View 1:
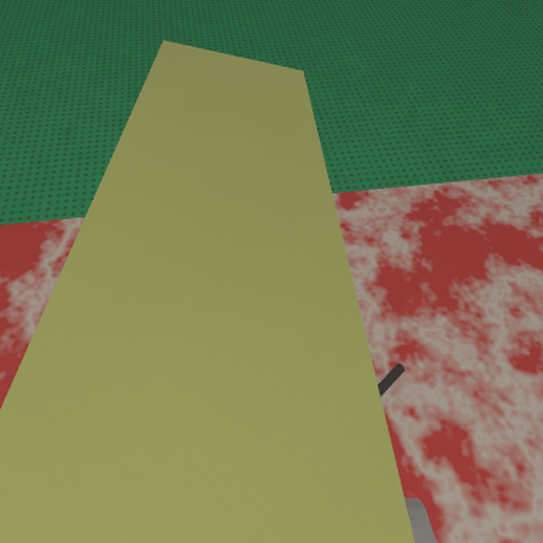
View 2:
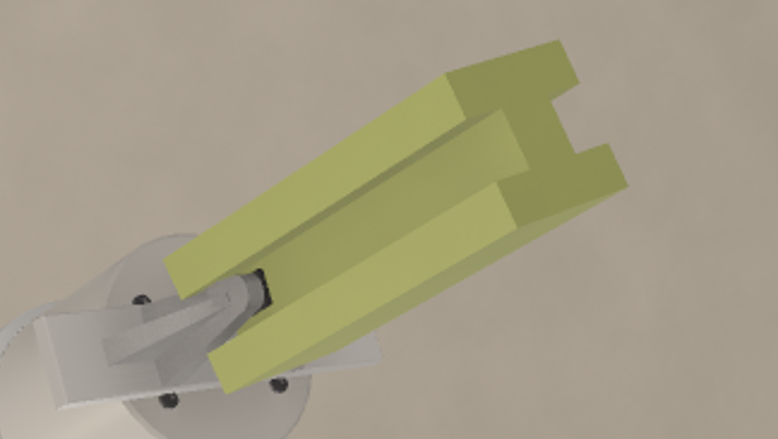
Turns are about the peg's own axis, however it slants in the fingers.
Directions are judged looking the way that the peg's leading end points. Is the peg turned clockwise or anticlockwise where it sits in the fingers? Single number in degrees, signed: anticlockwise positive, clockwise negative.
-11
